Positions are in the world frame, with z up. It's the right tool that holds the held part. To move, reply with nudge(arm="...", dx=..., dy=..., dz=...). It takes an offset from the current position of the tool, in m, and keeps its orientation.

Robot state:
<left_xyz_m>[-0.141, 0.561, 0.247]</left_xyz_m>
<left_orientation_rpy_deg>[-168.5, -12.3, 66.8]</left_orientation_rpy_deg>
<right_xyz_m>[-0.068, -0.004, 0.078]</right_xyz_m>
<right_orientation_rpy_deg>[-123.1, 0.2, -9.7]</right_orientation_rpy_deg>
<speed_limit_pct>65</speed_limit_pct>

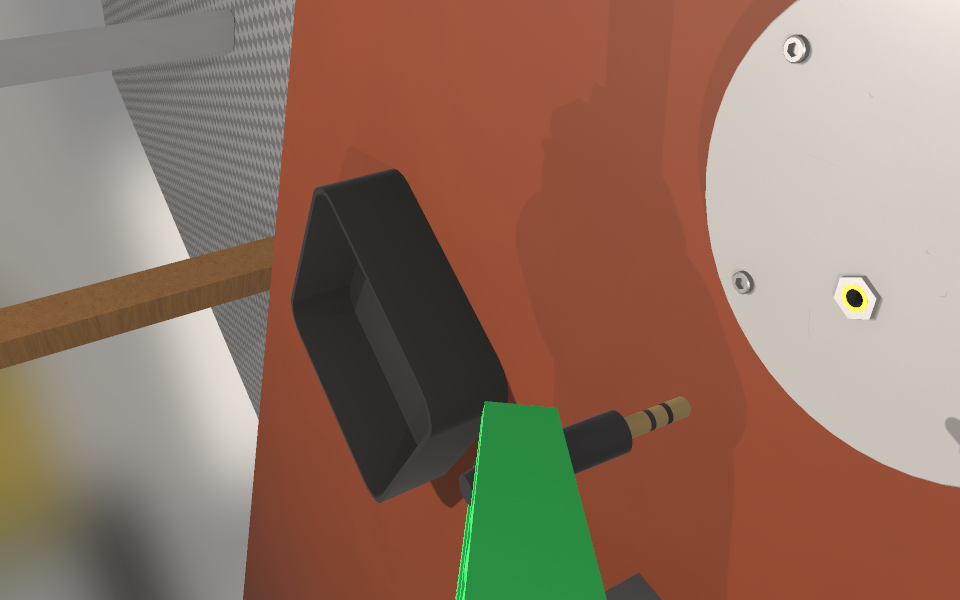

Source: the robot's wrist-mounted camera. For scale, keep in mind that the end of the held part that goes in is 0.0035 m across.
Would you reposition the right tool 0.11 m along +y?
nudge(arm="right", dx=0.000, dy=0.110, dz=0.000)
